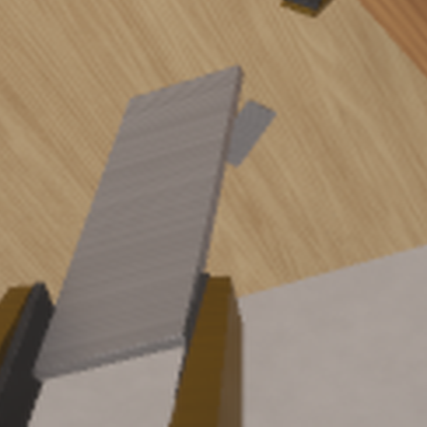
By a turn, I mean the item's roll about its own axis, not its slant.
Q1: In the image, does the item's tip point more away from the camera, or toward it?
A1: away

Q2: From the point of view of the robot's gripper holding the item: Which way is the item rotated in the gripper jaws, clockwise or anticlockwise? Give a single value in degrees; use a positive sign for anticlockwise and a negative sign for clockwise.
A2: 16

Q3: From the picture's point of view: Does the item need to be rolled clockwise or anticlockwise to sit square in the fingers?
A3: clockwise

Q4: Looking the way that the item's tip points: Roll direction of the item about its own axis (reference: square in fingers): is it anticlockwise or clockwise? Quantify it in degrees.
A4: 16° anticlockwise

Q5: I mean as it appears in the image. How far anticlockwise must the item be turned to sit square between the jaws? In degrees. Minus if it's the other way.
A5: -16
